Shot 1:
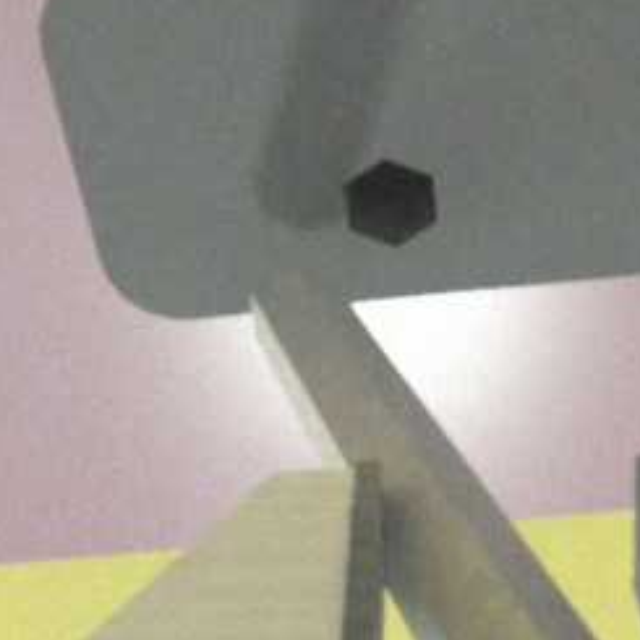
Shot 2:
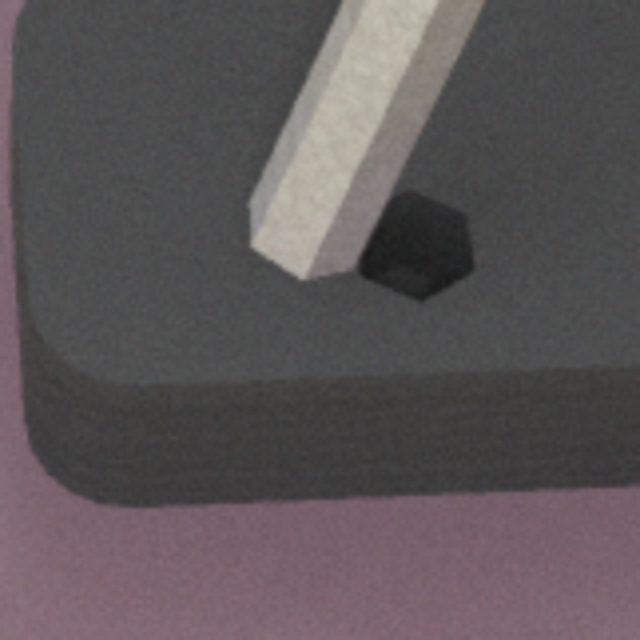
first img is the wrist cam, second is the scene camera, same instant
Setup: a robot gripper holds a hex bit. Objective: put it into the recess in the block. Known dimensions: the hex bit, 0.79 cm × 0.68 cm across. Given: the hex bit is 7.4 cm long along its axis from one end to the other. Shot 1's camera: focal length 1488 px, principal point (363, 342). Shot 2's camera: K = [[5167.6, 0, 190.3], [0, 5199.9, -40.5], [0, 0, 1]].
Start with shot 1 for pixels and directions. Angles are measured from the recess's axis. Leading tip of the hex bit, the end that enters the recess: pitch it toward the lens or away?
Toward the lens
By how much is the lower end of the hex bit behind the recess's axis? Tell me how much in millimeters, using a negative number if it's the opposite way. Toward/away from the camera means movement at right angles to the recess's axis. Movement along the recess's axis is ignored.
+6
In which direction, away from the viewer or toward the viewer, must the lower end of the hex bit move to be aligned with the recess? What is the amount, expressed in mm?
toward, 6 mm
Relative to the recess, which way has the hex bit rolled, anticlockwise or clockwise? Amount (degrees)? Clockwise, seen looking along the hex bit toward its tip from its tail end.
clockwise, 5°
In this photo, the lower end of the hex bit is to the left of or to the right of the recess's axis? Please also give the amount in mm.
left, 8 mm
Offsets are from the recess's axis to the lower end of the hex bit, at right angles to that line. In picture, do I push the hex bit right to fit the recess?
Yes
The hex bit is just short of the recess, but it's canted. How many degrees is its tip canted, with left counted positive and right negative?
+14°
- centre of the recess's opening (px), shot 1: (390, 203)
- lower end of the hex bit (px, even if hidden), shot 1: (293, 306)
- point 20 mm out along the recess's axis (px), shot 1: (390, 344)
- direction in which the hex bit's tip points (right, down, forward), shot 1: [-0.25, -0.35, 0.90]
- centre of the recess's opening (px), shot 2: (414, 245)
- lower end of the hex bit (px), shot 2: (298, 241)
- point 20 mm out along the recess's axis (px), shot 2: (439, 75)
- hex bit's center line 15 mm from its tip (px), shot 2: (378, 75)
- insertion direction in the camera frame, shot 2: [-0.04, 0.57, 0.82]
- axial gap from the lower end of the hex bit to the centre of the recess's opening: 8 mm
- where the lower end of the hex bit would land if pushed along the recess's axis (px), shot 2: (291, 304)
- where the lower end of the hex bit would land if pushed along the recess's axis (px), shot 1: (297, 255)
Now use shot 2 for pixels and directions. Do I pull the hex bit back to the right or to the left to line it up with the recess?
right
